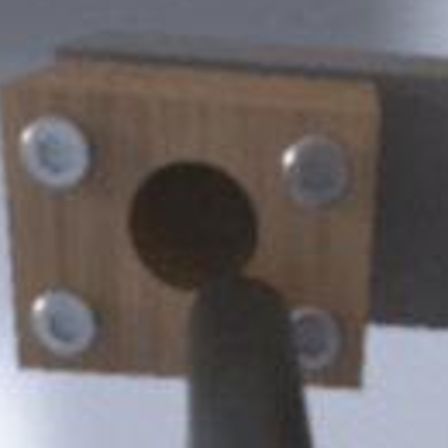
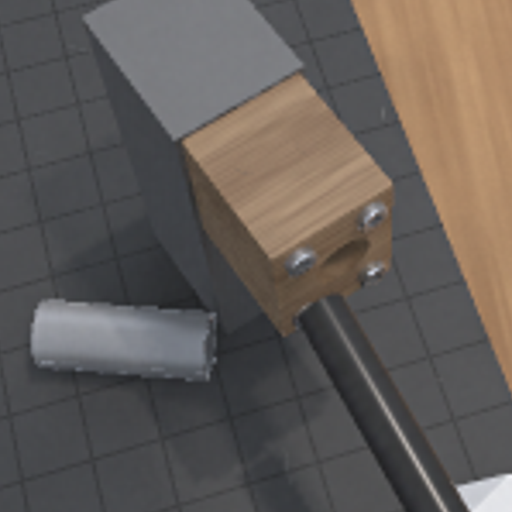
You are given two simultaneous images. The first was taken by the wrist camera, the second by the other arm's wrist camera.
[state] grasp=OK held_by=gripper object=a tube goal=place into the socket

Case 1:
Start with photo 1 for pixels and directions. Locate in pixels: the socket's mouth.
[193, 228]
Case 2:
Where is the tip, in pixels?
[241, 325]
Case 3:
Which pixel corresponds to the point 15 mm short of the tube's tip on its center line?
[245, 386]
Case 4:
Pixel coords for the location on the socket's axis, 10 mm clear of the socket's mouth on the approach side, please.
[181, 249]
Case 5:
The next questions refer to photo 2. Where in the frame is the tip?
[319, 307]
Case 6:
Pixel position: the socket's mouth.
[343, 260]
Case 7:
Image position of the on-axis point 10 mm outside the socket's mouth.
[373, 298]
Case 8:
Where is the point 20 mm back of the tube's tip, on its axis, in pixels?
[370, 394]
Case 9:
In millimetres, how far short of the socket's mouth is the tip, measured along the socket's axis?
4 mm
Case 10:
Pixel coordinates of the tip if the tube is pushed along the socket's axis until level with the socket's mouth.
[309, 293]
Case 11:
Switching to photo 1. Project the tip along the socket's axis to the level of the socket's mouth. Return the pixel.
[244, 316]
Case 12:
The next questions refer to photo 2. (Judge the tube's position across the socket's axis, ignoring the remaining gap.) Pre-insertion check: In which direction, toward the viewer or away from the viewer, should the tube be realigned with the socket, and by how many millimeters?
Toward the viewer, 3 mm
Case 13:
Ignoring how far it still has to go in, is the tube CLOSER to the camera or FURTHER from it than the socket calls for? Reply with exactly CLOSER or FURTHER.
FURTHER
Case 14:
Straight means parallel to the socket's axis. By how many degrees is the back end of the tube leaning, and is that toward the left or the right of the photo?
7°, toward the left.
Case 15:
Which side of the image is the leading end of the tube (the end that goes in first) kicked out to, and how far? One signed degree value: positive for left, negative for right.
-7°
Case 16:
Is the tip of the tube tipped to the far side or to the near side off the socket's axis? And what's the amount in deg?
5 deg to the near side
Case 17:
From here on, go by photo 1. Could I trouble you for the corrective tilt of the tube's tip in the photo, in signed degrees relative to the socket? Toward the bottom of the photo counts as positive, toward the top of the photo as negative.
+6°
